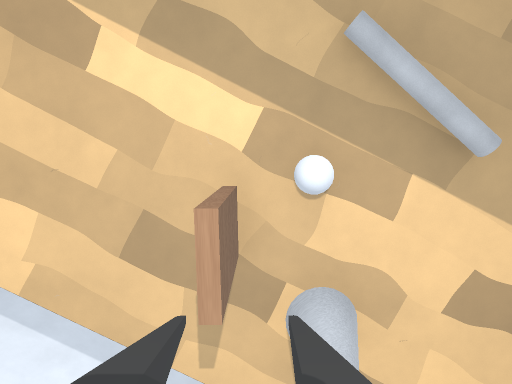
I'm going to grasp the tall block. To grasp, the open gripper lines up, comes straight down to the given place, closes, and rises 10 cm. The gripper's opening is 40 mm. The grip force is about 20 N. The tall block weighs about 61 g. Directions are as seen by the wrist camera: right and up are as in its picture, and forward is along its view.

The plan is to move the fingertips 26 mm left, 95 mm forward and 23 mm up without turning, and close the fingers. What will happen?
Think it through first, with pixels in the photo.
Open fingertips: [179, 230] and [236, 229]
Their height above the table: 70 mm
Way in: clear.
The fingers overlap it by 49 mm from their tips.
Width at the pads: 16 mm
Once gripped, the pads press on it head-on.
Weight: about 61 g
Center of mass: [222, 238], 9 mm horizontally from the middle of where it's gripped
The pads can hold that.
Answer: It's held firmly, and lifts cleanly.

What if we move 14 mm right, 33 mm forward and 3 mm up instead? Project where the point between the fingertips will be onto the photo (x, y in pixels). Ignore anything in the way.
[270, 285]

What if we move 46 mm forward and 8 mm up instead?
[242, 269]

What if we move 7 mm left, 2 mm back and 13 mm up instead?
[217, 286]

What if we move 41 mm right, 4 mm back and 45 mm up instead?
[344, 203]

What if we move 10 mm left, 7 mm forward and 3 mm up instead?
[213, 304]

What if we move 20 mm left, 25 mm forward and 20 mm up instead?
[198, 254]

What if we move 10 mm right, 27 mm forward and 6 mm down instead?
[261, 308]

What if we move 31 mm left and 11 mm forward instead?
[165, 308]
